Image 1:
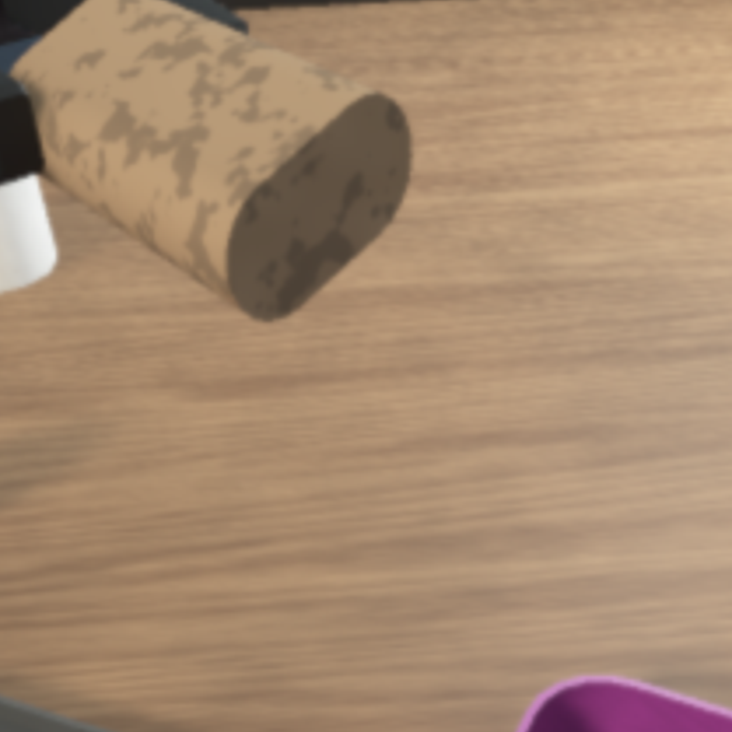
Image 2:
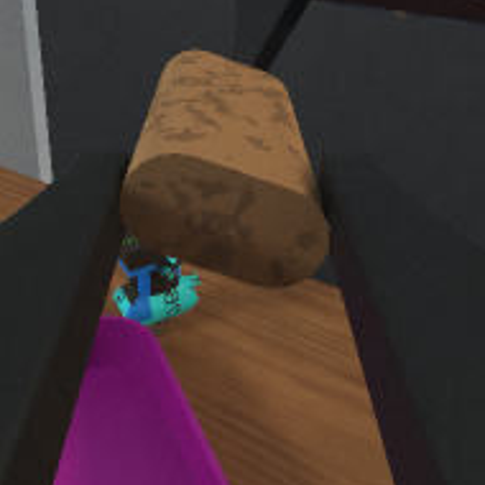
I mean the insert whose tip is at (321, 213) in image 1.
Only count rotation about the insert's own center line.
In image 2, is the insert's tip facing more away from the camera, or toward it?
away
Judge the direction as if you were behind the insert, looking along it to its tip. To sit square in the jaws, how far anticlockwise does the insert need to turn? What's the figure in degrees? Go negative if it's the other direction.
19
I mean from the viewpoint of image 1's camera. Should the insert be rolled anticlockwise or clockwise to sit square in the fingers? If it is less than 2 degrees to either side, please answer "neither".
clockwise
